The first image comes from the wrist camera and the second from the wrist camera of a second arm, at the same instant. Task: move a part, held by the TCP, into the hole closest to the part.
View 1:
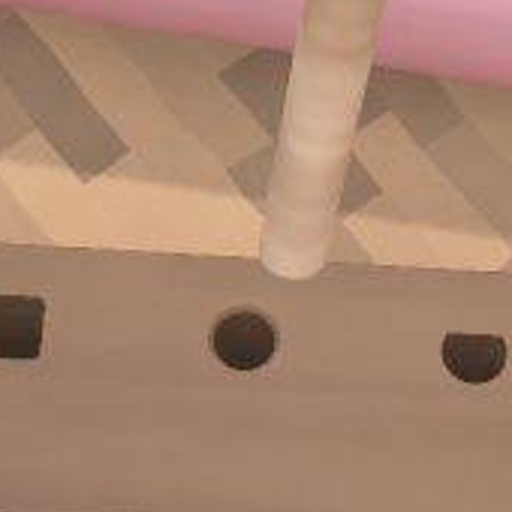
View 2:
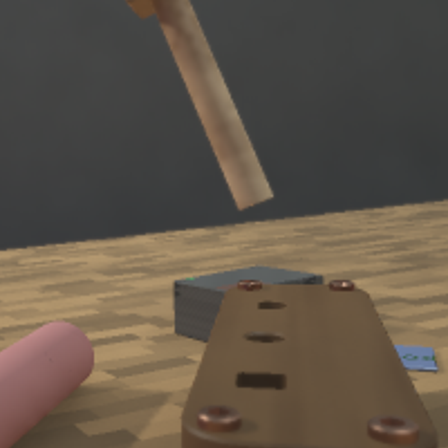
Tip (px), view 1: (291, 253)
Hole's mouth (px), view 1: (244, 339)
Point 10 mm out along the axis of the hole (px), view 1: (244, 310)
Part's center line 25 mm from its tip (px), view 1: (331, 64)
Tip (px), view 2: (256, 203)
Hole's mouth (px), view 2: (265, 336)
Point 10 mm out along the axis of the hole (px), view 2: (264, 284)
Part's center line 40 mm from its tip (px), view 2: (176, 16)
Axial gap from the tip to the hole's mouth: 24.8 mm
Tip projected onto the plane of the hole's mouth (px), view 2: (259, 330)
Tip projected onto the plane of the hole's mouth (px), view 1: (284, 332)
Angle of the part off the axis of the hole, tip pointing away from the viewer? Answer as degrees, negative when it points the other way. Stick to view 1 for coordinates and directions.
-21.1
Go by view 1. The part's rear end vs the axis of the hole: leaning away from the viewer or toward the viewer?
Away
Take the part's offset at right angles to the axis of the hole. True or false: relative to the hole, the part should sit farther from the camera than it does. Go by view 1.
False
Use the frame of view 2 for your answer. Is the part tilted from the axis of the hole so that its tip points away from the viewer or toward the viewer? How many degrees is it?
Toward, 6.3°
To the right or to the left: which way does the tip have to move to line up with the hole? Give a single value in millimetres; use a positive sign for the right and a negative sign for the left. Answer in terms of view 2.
1.0
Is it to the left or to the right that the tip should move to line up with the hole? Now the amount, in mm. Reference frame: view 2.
Right, 1.0 mm
